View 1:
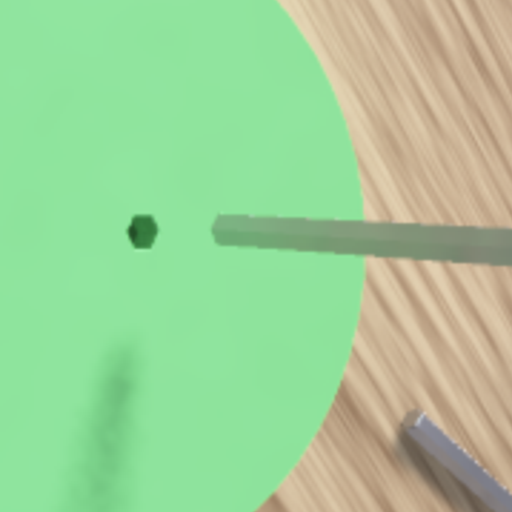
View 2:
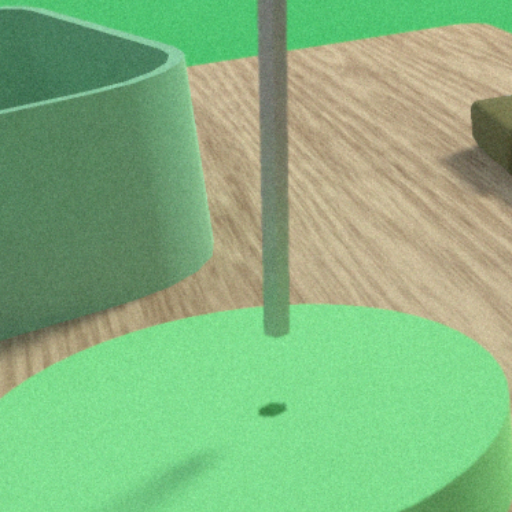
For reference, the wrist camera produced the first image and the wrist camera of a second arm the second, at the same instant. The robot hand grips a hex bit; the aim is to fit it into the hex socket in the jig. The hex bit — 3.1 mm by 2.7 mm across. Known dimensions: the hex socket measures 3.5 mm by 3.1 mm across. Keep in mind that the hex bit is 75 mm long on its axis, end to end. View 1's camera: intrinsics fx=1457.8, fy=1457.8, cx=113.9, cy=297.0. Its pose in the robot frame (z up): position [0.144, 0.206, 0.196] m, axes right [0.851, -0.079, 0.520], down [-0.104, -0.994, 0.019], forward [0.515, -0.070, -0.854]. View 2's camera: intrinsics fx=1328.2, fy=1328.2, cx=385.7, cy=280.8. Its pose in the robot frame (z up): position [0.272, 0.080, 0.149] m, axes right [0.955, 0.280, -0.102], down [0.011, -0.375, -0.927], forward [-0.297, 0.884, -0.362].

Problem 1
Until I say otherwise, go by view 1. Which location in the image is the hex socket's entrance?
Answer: (143, 232)
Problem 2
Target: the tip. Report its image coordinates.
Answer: (221, 229)
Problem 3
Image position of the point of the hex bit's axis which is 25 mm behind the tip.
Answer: (460, 244)
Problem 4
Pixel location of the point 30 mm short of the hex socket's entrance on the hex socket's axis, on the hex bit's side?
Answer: (360, 224)
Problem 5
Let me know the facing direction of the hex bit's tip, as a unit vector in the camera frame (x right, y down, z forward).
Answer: [-0.65, -0.08, 0.76]
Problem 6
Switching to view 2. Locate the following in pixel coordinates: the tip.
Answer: (276, 331)
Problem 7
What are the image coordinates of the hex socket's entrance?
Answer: (271, 409)
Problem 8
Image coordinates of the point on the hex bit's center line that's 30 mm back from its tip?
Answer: (272, 67)
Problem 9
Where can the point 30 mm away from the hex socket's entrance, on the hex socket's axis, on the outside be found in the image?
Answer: (233, 151)
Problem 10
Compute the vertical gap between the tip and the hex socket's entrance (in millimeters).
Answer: 9.6 mm
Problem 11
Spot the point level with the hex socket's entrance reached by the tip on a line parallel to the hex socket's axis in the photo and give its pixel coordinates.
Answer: (288, 410)
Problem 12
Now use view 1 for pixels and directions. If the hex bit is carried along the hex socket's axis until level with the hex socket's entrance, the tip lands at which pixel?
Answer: (161, 231)
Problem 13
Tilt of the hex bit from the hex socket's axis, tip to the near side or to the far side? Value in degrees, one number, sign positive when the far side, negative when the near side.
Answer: -9
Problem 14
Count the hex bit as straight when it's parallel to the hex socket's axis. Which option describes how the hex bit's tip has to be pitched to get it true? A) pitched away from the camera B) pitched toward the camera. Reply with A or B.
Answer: A
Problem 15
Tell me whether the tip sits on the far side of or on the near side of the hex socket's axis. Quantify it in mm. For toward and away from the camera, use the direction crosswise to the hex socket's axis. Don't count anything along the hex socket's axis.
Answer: far side, 2.0 mm
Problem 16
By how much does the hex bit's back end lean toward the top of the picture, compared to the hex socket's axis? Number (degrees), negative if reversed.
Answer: -4
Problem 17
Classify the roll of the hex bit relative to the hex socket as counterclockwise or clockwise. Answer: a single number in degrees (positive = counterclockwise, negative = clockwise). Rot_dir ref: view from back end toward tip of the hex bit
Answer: -2
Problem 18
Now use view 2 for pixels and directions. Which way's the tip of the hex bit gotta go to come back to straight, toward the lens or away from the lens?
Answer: Toward
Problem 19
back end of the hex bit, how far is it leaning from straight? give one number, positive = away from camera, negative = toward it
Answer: -8°
